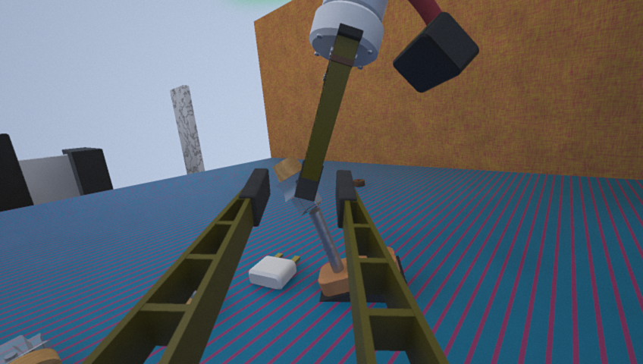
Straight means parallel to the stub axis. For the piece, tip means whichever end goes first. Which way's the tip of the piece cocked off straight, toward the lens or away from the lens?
Toward
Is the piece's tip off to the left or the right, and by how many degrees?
The right, 9°
